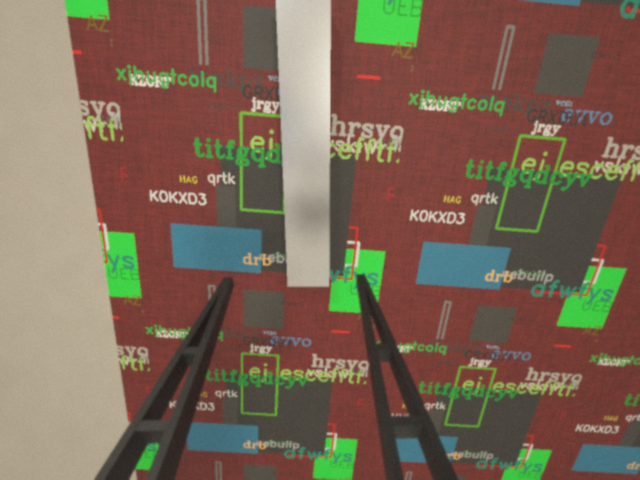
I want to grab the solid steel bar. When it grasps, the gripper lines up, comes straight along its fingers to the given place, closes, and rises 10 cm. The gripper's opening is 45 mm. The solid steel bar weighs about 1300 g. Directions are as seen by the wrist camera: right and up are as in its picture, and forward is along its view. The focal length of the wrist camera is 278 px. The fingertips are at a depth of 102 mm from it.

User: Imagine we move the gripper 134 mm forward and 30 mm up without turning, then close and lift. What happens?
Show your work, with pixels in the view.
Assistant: Open fingertips: [283, 221] and [336, 220]
Their height above the table: 6 mm
Way in: clear.
The fingers overlap it by 18 mm from their tips.
Width at the pads: 35 mm
Once gripped, the pads press on it head-on.
Weight: about 1300 g
Center of mass: [306, 159]
That's more twist than the pads can resist.
Answer: It swings in the fingers, since they grip too far from its center of mass.

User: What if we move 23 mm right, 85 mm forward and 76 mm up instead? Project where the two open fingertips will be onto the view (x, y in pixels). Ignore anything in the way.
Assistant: [307, 149] and [374, 147]

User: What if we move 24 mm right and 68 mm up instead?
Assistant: [297, 96] and [421, 92]

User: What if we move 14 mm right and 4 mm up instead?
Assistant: [272, 271] and [395, 268]

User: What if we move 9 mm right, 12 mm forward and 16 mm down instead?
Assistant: [264, 316] and [375, 314]

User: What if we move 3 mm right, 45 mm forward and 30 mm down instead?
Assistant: [266, 324] and [351, 323]

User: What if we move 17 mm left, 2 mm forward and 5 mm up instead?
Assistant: [189, 267] and [310, 265]

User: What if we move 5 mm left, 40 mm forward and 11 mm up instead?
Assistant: [247, 247] and [335, 245]

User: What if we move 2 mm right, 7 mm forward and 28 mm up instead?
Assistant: [243, 207] and [358, 204]
